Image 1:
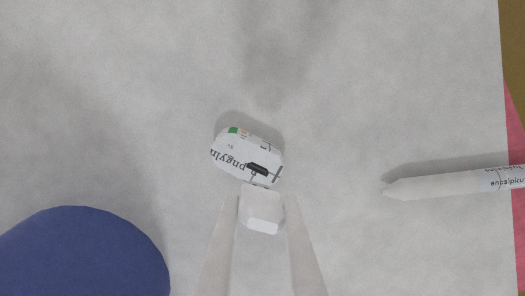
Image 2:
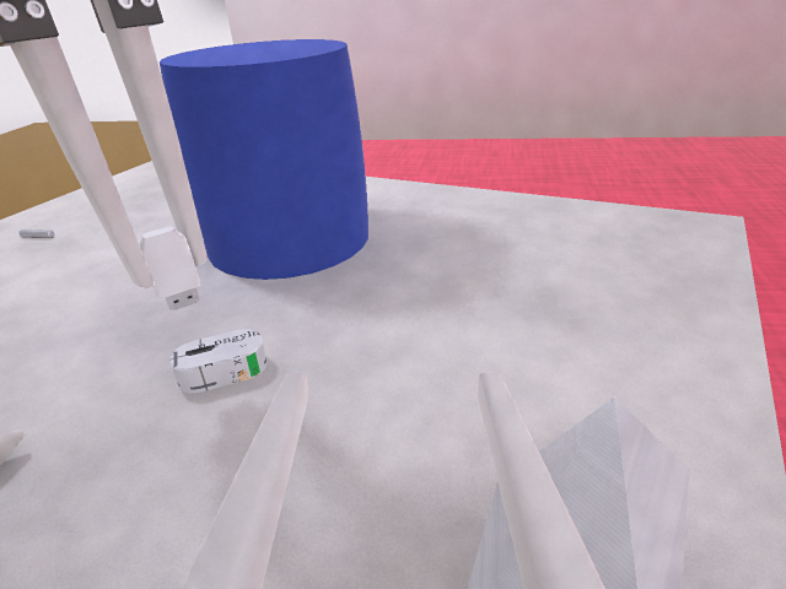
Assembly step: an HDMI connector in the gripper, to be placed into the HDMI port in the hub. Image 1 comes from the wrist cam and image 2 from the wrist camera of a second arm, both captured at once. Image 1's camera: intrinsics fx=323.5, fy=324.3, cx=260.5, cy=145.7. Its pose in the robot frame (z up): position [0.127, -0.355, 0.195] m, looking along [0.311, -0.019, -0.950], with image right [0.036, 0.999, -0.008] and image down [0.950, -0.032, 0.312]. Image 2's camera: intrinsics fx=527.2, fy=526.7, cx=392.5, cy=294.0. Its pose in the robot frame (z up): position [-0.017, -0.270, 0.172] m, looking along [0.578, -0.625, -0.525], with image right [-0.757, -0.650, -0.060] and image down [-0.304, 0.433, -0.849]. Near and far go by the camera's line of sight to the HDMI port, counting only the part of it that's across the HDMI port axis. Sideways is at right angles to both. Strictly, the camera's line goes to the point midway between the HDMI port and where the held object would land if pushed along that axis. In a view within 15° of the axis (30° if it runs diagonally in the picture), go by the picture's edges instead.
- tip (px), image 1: [258, 187]
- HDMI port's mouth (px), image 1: [258, 168]
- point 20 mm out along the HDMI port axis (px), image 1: [257, 182]
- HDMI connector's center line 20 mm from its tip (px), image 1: [260, 204]
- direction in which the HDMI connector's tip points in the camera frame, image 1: [-0.05, -0.28, 0.96]
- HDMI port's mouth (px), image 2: [200, 350]
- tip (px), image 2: [184, 304]
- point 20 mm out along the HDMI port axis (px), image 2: [189, 317]
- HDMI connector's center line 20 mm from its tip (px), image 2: [171, 268]
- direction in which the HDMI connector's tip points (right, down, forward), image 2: [0.07, 0.81, 0.57]
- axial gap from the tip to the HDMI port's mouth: 28.7 mm
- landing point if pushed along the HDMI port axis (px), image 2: [200, 352]
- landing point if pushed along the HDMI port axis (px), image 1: [259, 166]

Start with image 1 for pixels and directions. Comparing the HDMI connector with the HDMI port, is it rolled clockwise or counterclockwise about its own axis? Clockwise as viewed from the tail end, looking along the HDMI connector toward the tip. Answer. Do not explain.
counterclockwise

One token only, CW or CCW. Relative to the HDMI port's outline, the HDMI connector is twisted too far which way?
CCW

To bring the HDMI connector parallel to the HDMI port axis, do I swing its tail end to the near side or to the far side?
far side

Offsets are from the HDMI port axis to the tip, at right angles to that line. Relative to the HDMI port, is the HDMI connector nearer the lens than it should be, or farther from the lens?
Nearer

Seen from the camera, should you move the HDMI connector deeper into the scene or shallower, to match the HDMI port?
Deeper

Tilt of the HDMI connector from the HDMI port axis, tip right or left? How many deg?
left, 3°
